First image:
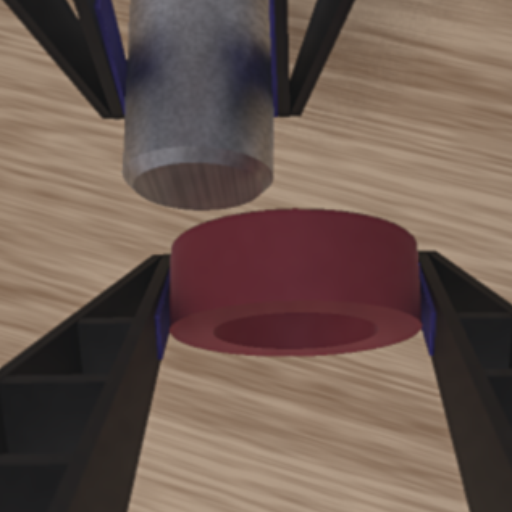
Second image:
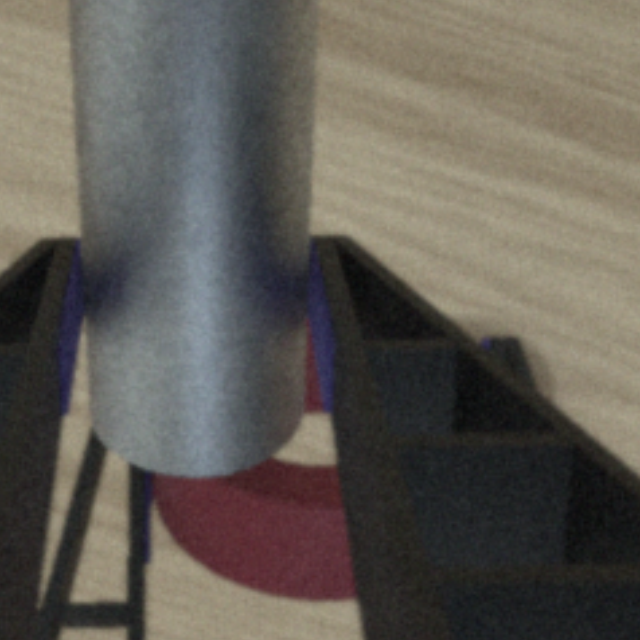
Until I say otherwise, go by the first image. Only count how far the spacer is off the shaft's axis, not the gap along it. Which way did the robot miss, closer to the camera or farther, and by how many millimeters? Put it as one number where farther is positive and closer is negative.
+10.0 mm

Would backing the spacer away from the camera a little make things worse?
Yes

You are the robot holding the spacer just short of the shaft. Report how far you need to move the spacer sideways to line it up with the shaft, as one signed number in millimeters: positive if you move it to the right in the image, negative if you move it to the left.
-12.8 mm

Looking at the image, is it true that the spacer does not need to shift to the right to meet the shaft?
Yes

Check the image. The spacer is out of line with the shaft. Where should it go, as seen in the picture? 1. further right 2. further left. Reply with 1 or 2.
2
